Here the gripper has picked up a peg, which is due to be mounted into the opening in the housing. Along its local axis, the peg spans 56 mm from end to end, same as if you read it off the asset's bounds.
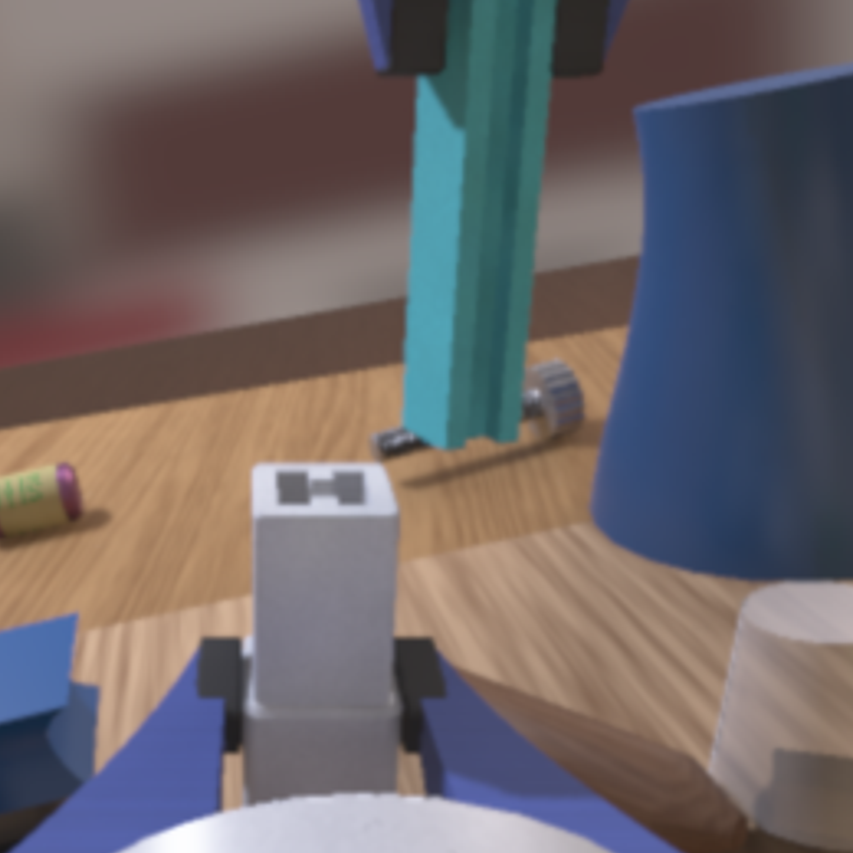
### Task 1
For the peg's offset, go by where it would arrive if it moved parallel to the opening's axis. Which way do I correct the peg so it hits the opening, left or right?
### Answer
left
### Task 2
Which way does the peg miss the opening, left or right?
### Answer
right
